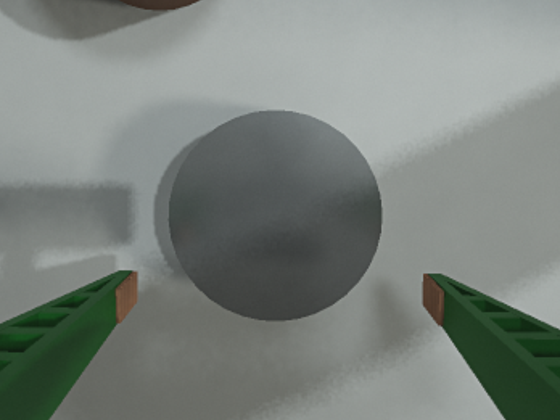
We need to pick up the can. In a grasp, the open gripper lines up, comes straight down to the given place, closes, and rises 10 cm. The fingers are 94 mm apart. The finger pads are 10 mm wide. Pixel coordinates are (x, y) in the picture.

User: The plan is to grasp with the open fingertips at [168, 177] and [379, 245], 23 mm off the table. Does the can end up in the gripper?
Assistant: Yes.
